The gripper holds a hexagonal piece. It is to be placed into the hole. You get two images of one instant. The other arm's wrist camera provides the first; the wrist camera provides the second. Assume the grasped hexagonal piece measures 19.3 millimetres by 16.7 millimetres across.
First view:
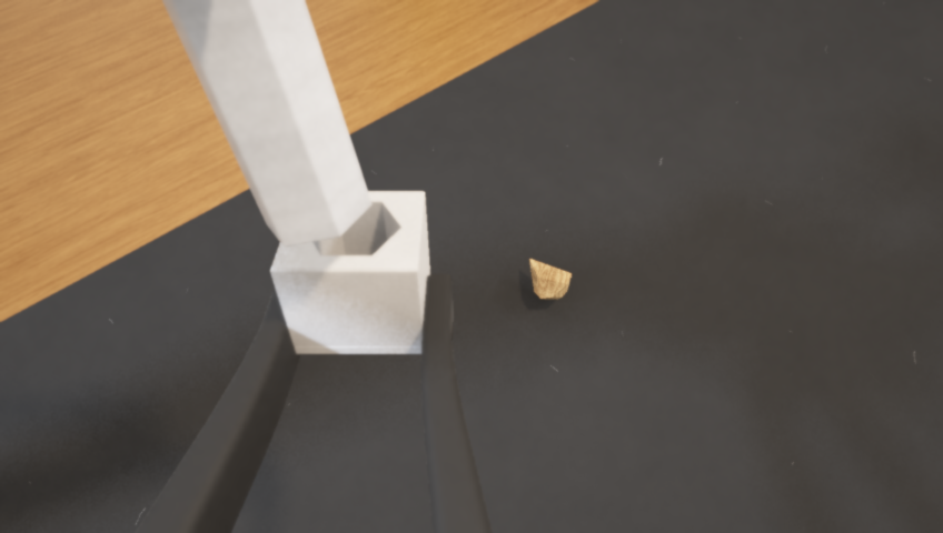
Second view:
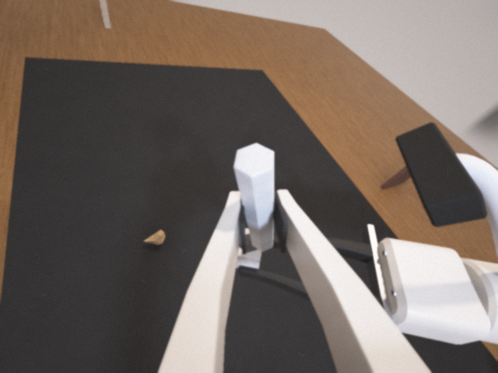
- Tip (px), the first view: (319, 216)
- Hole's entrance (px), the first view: (352, 227)
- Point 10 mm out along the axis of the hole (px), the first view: (346, 187)
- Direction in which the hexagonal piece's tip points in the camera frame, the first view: [0.18, 0.78, 0.60]
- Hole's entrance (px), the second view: (248, 242)
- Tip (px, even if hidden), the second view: (263, 240)
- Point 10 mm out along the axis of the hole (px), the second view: (249, 237)
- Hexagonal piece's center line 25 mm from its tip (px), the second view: (261, 229)
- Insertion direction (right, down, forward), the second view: [-0.04, 0.67, 0.74]
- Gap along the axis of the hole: 1.28 cm
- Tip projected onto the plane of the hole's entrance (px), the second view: (261, 247)
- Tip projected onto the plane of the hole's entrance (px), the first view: (331, 268)

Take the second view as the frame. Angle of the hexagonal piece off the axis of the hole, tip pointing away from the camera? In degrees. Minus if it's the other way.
10

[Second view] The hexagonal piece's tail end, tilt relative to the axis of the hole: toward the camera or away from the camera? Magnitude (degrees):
10° toward

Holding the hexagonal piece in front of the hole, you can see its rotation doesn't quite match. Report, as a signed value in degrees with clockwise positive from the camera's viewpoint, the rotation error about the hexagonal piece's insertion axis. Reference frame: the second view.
-4 degrees

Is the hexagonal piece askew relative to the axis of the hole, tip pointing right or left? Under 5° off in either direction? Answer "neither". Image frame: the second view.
Right

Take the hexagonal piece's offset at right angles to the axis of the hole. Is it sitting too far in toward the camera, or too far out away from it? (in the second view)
Too far in toward the camera

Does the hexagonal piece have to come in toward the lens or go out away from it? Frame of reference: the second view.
out

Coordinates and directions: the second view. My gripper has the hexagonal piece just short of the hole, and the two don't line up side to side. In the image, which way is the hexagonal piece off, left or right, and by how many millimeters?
Right, 12.2 mm
